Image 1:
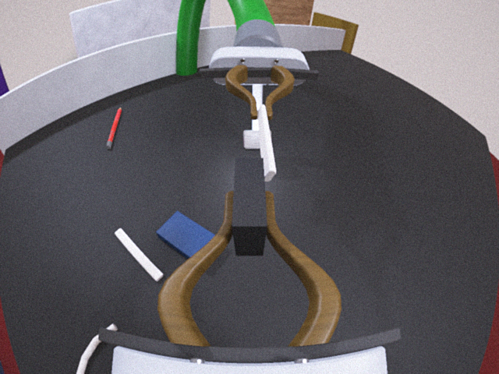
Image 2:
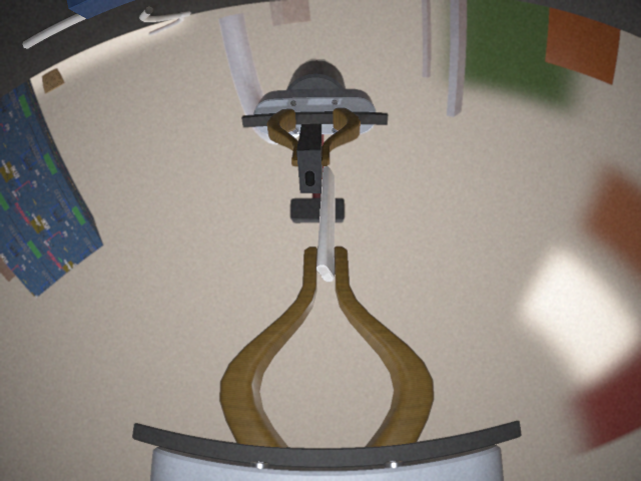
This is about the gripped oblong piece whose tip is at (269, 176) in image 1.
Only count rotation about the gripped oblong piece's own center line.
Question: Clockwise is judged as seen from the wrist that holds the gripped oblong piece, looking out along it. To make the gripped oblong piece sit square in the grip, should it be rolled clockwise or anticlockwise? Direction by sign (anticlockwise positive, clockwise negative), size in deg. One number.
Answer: -26.5
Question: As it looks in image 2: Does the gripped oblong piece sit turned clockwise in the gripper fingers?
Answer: No
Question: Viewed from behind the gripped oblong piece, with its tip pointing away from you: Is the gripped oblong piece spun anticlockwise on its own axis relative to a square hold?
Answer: Yes
